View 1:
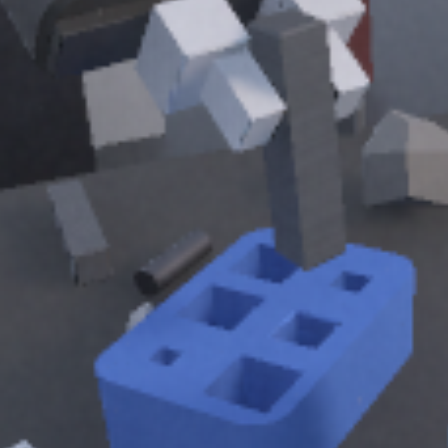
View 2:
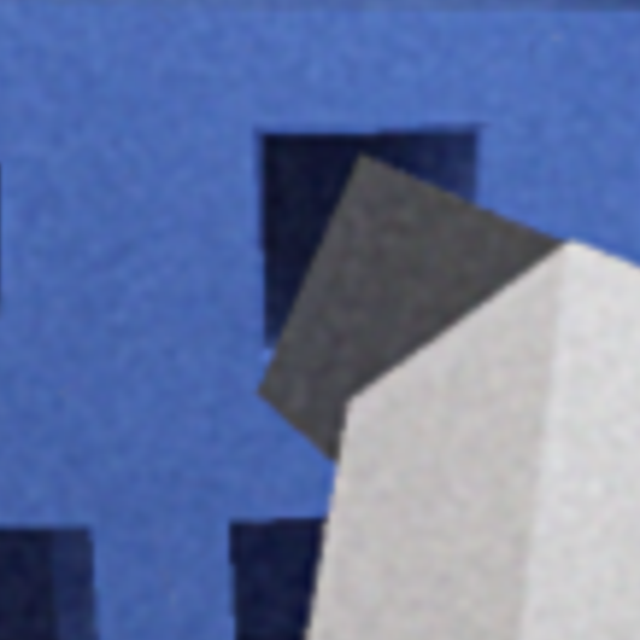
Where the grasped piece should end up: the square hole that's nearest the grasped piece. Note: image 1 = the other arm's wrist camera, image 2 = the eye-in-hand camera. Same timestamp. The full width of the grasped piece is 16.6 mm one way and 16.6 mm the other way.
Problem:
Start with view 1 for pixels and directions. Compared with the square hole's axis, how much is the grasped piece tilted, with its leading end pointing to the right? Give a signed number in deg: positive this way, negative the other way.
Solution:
2
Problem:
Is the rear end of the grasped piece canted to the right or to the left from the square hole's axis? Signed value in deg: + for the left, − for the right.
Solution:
2
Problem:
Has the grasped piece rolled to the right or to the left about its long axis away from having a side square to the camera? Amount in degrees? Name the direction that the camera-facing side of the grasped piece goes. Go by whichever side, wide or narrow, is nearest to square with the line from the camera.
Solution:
Can't tell exactly from this view: probably between 9° right and 43° right. A closer look or another angle would help.
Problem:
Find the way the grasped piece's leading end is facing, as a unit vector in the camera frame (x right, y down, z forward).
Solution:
[0.15, 0.80, 0.58]
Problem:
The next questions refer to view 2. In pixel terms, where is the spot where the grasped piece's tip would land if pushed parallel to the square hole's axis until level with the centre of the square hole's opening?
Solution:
[317, 230]
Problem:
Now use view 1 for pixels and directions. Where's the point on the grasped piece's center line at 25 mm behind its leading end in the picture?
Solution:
[304, 187]
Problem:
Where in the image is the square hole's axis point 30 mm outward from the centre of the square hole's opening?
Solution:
[301, 250]
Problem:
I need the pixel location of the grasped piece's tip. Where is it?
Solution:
[310, 254]
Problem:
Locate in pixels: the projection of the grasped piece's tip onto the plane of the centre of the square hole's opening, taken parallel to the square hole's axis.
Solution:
[314, 323]
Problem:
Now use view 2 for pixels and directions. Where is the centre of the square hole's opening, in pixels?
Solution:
[374, 241]
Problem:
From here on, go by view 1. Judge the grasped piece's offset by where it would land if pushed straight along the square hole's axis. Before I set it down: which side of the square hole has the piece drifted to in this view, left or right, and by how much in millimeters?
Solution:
Right, 3.1 millimeters
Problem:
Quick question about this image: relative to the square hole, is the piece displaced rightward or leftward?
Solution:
It's displaced rightward.
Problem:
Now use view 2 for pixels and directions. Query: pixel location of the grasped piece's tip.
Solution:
[417, 316]
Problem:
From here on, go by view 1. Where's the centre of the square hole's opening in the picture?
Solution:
[305, 329]
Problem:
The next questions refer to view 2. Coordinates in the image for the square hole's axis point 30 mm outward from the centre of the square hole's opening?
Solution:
[500, 340]
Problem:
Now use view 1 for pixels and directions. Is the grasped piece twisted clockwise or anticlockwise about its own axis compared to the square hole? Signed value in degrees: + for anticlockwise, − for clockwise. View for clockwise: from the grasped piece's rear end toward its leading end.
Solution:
-25
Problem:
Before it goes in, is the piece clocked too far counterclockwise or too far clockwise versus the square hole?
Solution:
clockwise
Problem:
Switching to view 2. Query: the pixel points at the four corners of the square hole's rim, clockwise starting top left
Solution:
[263, 134], [481, 132], [482, 341], [266, 351]
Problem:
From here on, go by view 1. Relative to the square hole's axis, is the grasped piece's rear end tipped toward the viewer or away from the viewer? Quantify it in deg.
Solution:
4° toward
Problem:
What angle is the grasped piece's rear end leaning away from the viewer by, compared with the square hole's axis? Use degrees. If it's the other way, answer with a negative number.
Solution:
-4
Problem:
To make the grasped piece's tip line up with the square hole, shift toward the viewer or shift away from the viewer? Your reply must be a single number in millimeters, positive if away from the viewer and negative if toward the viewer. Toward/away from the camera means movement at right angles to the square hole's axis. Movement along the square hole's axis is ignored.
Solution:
-3.3
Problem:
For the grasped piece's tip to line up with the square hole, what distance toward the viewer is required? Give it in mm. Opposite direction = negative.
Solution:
3.3
